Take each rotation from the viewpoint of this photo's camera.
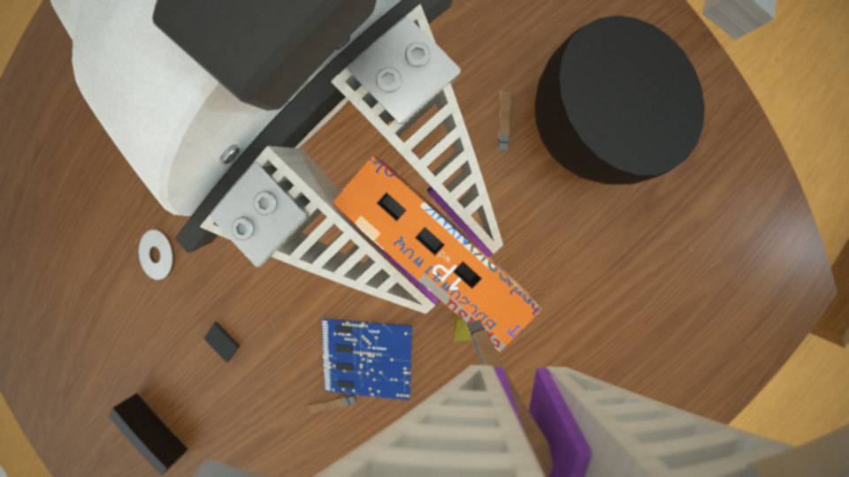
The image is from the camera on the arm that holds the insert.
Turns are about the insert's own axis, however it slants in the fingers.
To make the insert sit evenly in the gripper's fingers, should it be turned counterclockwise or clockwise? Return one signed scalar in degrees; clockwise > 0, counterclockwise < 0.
22
